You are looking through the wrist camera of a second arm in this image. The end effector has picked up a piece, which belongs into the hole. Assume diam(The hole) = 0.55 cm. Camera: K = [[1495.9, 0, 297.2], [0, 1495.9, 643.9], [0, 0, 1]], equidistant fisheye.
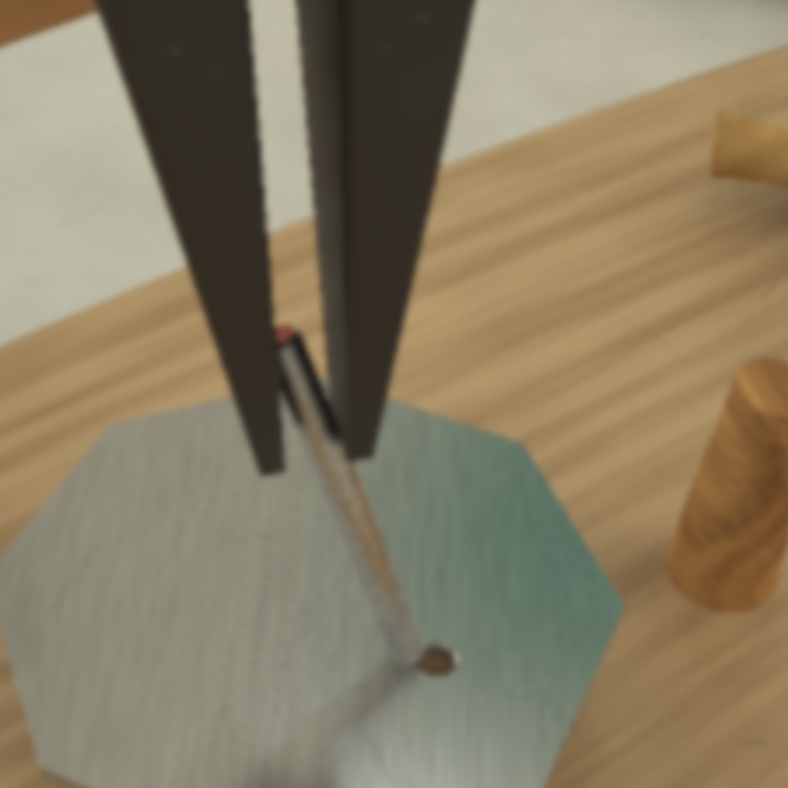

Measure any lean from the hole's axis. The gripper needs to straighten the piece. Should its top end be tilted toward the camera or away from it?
toward
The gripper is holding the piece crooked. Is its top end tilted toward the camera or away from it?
away
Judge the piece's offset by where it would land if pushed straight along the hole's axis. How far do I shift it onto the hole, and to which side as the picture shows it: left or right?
3.9 mm to the right
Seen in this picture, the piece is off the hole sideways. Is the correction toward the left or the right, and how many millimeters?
Toward the right, 3.9 mm
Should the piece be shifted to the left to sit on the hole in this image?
No
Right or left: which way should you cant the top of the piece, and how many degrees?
Right, 18.8 degrees
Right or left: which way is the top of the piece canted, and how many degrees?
Left, 18.8 degrees
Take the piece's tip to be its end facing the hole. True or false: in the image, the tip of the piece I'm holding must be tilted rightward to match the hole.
False
